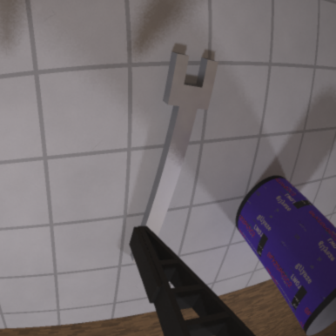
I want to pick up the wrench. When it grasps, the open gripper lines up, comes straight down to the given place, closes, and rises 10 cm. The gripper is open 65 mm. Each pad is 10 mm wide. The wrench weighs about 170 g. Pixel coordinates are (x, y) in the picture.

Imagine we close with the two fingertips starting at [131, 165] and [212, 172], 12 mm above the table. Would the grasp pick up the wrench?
No.
